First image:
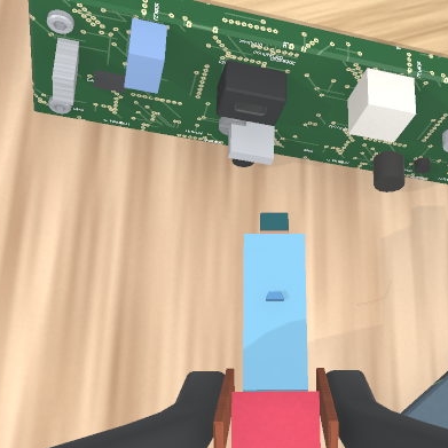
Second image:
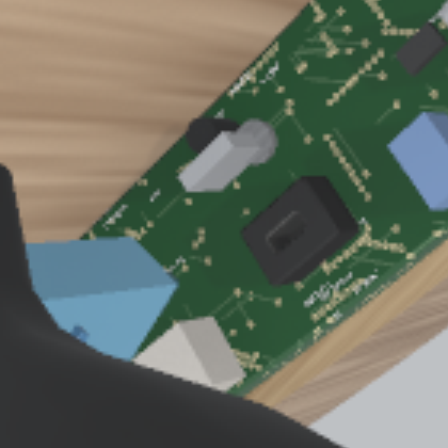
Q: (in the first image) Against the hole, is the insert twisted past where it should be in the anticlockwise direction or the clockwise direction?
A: anticlockwise
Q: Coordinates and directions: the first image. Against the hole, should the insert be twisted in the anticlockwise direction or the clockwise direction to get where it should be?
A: clockwise
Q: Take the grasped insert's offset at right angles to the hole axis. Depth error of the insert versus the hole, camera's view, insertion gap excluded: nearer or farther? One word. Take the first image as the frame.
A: nearer
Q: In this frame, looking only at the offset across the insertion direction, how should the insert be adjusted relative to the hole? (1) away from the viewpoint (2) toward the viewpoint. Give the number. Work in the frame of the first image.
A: 1
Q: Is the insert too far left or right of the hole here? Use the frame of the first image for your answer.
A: right
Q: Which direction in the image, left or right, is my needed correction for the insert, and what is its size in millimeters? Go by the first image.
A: Left, 5 mm
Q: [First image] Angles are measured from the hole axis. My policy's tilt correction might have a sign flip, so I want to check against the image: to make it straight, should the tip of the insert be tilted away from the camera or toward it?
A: The tip should be tilted away from the camera.
